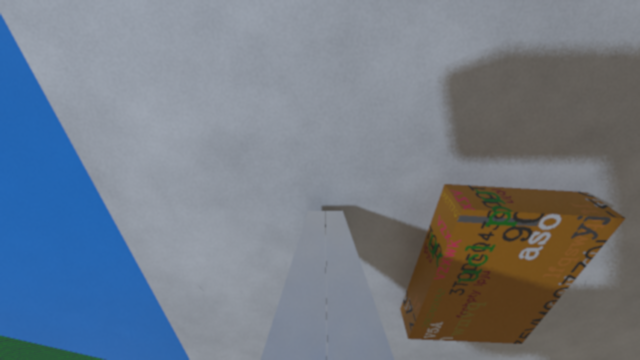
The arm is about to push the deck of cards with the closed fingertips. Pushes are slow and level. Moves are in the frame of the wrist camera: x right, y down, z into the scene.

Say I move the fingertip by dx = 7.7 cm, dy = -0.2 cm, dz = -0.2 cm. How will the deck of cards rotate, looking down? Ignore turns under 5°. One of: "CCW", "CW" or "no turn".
CW
